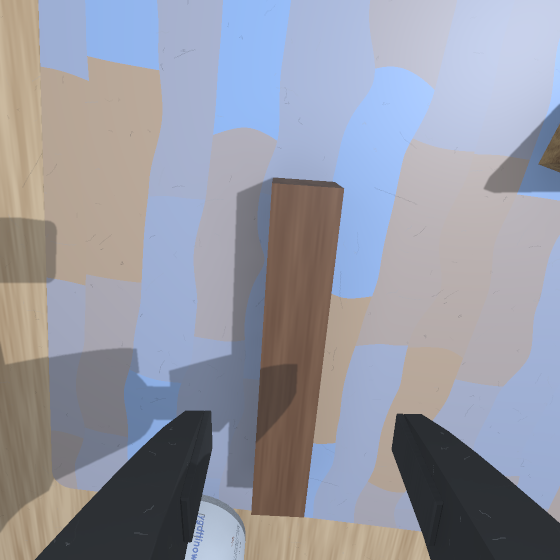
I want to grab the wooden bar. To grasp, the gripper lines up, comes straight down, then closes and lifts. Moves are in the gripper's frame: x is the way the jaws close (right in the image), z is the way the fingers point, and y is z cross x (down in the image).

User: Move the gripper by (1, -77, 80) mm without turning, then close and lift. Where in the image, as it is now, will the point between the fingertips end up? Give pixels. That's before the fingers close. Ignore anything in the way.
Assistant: (301, 174)

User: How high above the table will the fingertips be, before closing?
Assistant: 13 mm

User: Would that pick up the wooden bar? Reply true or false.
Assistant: true
